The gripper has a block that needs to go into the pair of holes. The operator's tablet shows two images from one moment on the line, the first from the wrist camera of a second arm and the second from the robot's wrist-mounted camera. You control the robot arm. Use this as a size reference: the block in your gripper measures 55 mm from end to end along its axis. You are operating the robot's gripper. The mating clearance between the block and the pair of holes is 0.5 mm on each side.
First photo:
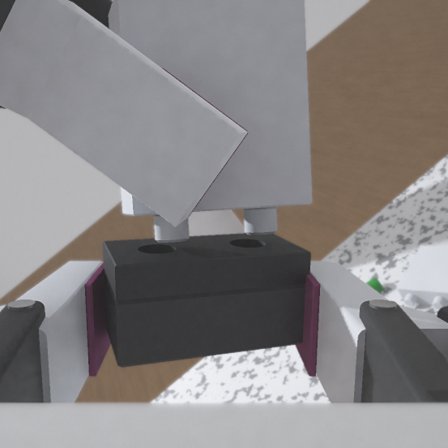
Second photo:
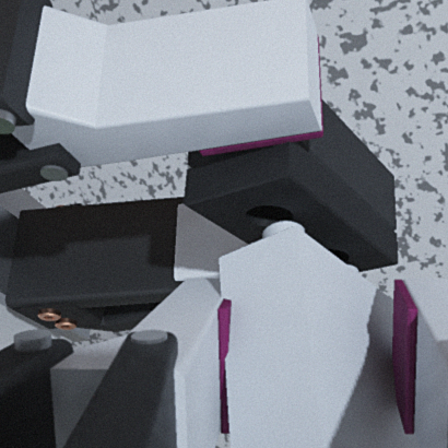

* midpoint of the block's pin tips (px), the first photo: (217, 237)
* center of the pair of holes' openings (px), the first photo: (203, 245)
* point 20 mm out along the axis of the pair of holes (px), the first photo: (204, 162)
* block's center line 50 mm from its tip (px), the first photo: (206, 26)
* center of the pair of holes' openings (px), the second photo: (301, 238)
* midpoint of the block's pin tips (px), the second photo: (313, 252)
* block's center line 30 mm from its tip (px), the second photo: (333, 392)
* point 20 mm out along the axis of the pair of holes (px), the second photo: (299, 333)
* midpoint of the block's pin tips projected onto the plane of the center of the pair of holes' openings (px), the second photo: (313, 244)
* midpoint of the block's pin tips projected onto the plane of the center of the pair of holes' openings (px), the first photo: (217, 244)
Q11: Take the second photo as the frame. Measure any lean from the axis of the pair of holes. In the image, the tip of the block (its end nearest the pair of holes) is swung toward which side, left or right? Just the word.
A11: left
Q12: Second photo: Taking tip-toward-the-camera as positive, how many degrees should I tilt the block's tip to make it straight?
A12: 6 degrees
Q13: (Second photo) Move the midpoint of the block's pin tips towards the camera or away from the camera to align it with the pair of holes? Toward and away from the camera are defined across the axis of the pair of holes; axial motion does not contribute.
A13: towards
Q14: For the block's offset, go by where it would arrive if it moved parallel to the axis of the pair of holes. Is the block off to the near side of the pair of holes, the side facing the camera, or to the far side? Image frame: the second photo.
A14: far
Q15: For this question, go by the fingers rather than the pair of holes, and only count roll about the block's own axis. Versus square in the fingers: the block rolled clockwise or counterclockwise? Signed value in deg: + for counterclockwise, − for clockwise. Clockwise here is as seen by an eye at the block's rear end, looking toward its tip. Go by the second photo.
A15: +30
